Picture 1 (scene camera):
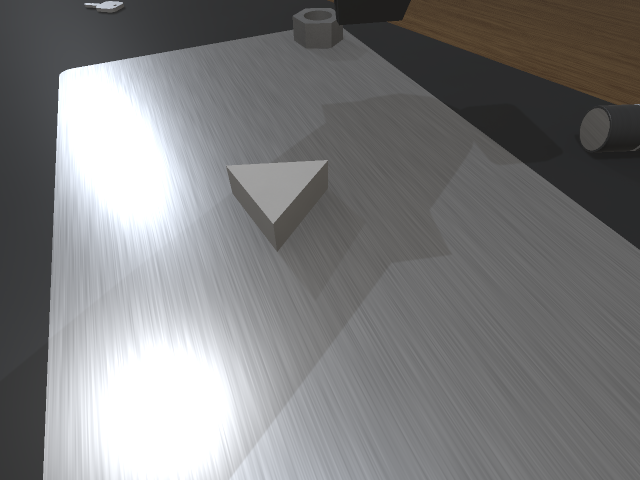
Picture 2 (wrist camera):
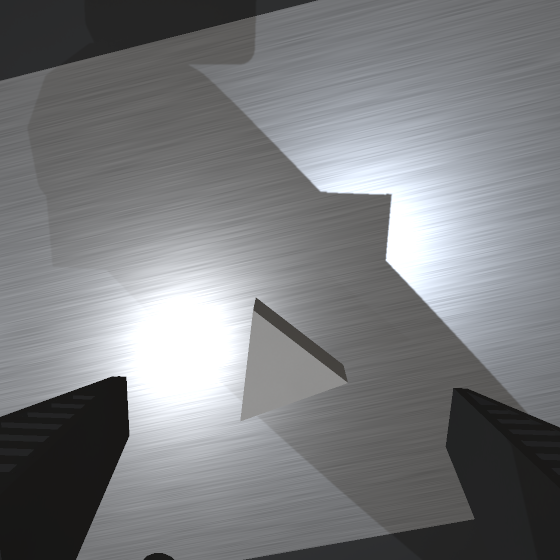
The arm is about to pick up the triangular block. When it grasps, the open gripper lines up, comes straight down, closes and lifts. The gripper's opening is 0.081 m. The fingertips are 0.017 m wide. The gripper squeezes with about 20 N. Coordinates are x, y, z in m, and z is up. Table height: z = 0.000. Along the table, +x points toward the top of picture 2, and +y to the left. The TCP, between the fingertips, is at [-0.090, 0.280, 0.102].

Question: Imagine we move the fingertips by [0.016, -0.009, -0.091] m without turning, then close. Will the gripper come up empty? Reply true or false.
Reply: true

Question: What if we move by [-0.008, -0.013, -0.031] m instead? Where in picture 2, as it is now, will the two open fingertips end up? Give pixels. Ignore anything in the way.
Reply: [200, 379] and [457, 388]

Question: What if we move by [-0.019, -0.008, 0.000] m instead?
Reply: [164, 472] and [474, 484]

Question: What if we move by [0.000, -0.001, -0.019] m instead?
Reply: [151, 373] and [431, 383]

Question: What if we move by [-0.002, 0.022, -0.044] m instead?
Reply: [104, 347] and [343, 356]

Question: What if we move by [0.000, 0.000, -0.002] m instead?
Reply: [130, 403] and [447, 414]

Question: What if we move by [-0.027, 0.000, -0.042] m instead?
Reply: [171, 416] and [404, 425]
